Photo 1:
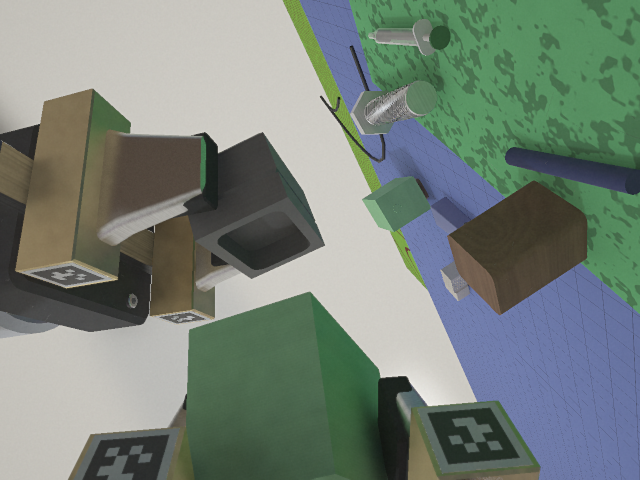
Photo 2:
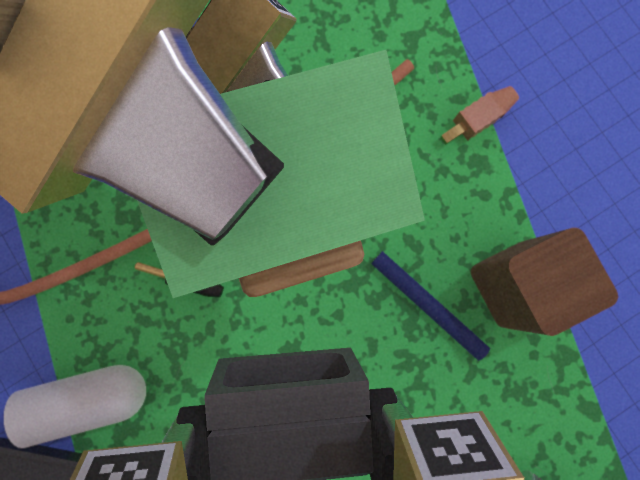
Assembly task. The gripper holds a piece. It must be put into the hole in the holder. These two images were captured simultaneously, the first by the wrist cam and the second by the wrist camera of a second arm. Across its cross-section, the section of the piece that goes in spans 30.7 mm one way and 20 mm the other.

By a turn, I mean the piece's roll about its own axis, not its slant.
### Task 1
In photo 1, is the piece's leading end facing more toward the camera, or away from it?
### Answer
Away
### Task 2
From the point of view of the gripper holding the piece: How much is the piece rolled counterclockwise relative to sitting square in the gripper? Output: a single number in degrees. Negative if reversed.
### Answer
22
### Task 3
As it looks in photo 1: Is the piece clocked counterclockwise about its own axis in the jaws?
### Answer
Yes
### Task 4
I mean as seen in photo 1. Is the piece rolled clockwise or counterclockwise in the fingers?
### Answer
Counterclockwise
